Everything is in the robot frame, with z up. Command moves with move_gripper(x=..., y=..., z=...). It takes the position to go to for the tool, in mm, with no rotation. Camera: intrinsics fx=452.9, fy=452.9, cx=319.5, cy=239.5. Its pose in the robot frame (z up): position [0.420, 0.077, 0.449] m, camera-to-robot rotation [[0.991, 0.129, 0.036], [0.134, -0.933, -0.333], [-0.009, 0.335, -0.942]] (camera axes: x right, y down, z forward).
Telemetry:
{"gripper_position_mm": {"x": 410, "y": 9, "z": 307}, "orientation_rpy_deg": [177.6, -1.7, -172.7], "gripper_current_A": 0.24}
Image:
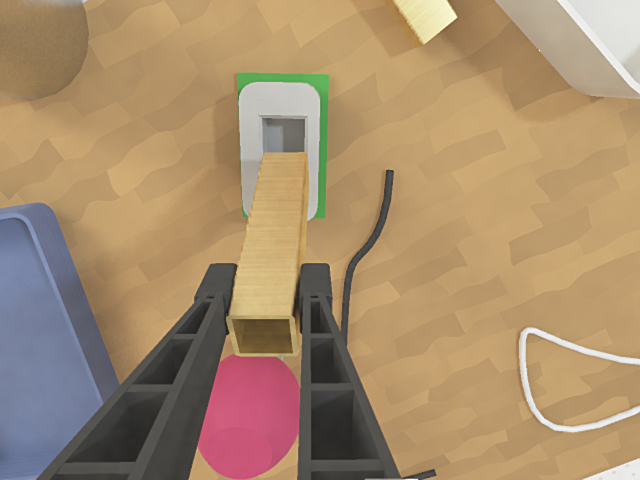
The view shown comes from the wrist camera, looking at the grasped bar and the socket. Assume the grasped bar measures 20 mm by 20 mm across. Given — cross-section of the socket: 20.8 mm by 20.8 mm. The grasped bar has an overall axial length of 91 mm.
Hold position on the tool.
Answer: move_gripper(x=410, y=9, z=307)
